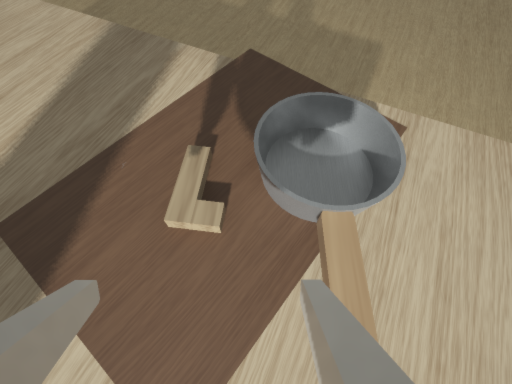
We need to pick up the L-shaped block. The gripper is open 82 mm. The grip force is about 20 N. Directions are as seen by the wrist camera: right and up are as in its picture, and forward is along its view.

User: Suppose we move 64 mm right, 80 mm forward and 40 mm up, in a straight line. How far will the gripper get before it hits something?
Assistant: About 86 mm
